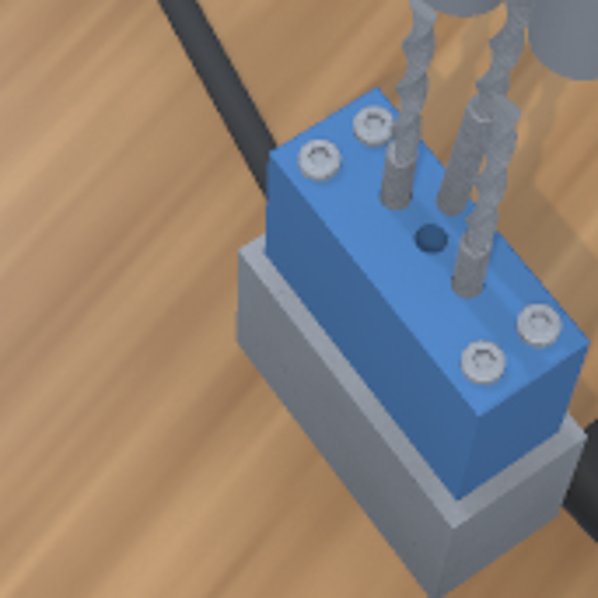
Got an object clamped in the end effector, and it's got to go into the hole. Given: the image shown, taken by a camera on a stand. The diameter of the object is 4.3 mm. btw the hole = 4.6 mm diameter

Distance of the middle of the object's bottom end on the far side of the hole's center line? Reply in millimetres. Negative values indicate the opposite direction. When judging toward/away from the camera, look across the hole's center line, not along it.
5.9
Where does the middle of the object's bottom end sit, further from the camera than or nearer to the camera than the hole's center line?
further
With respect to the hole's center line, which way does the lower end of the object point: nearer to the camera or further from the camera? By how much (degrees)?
further, 1°
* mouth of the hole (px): [431, 239]
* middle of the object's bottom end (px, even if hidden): [450, 203]
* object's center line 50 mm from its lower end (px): [512, 26]
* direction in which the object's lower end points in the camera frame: [-0.07, 0.47, 0.88]
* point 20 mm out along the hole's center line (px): [443, 170]
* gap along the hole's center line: 0.3 mm
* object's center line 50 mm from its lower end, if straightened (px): [487, 13]
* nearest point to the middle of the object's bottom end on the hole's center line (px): [431, 238]
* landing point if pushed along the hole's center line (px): [450, 204]
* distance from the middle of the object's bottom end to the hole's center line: 6.1 mm
